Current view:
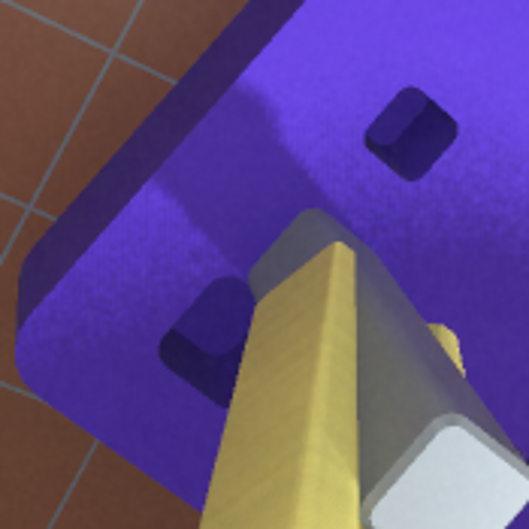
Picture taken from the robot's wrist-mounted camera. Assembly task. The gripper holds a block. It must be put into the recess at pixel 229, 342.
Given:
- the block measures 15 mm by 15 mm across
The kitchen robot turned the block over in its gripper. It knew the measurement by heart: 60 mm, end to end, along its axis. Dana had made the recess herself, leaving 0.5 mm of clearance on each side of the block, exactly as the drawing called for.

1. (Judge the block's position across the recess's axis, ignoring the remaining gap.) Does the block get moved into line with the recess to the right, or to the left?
left

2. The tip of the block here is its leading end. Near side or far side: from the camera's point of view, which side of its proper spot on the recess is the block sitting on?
Near side

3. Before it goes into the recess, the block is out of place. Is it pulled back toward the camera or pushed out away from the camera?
Pulled back

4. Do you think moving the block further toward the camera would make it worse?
Yes

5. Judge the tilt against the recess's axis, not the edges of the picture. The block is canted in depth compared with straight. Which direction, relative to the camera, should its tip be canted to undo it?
Away from the camera

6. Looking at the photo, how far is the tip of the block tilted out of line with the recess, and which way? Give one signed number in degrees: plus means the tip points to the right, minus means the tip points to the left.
-3°

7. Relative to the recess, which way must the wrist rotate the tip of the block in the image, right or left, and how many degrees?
Right, 3 degrees
